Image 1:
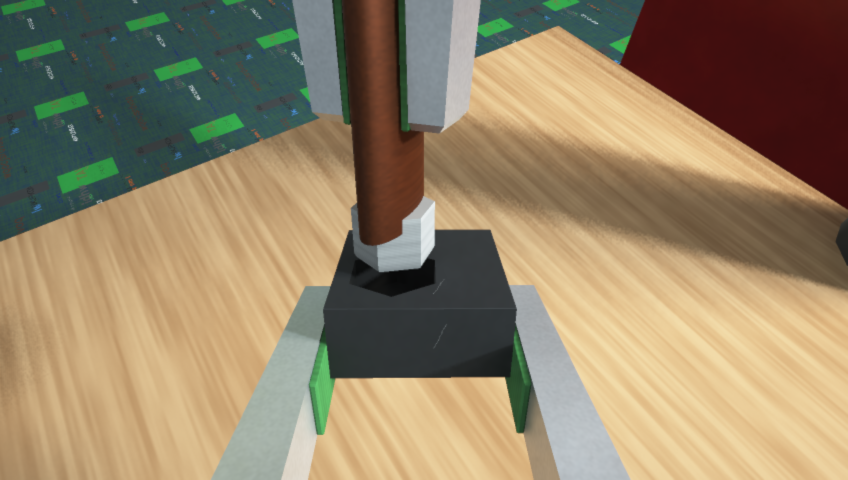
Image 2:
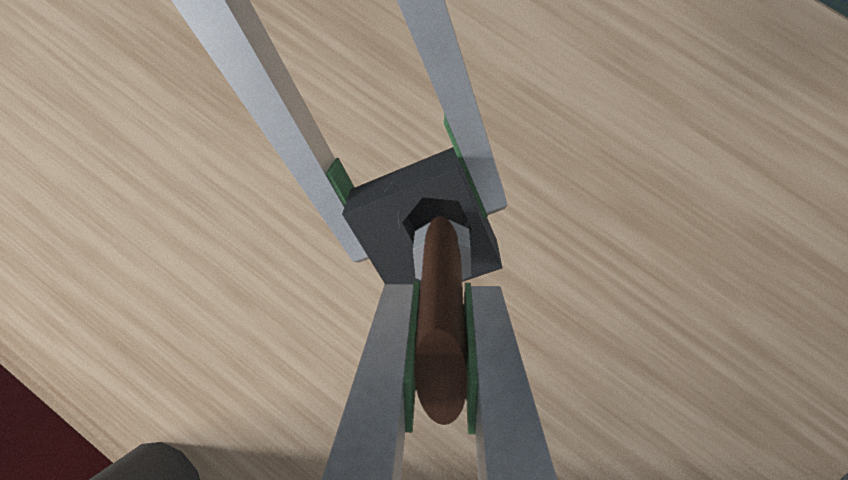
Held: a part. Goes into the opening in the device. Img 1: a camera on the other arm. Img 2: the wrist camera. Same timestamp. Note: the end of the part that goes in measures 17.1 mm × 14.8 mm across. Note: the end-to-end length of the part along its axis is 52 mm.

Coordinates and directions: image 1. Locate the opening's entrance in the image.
(393, 271)

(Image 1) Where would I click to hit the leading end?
(395, 252)

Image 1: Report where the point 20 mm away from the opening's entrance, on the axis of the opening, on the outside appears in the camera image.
(391, 178)

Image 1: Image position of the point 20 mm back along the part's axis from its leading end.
(391, 163)

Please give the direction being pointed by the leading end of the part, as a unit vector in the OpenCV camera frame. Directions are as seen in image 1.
[0.00, 0.88, 0.48]

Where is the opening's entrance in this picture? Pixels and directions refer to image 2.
(437, 226)

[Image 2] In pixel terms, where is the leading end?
(442, 242)

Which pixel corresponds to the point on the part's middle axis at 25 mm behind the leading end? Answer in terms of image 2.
(442, 294)

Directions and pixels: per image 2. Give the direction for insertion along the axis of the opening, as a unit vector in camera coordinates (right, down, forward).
[0.02, -0.54, 0.84]

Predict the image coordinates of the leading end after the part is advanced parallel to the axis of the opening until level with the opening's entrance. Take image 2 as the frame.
(442, 238)

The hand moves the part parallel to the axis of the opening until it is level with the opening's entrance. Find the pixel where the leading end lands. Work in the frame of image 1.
(395, 261)

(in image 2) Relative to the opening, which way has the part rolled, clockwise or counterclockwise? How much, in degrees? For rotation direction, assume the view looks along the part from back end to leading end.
20° clockwise

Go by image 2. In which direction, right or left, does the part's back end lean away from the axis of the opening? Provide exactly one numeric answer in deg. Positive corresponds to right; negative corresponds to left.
-1

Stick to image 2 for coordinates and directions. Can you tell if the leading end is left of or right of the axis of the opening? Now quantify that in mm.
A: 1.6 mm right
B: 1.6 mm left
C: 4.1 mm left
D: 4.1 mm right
A

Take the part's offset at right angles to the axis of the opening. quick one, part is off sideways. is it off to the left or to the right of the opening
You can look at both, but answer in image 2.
to the right

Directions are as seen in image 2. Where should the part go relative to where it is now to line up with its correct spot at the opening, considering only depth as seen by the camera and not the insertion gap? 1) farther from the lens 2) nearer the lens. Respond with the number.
2

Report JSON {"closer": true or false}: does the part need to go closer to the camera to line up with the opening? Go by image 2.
{"closer": true}

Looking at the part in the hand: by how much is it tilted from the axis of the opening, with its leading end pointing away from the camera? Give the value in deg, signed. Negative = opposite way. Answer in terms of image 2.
+3

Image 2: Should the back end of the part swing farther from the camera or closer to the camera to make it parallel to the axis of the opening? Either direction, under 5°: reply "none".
none

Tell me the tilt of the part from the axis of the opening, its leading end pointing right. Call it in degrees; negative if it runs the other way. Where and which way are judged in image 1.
0
